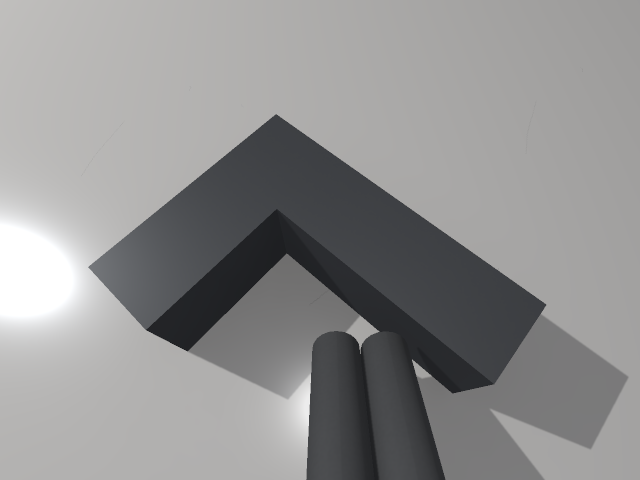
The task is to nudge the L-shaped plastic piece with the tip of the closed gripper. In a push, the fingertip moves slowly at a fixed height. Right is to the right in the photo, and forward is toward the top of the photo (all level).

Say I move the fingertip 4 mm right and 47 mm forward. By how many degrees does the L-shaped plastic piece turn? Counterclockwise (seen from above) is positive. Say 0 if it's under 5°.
40
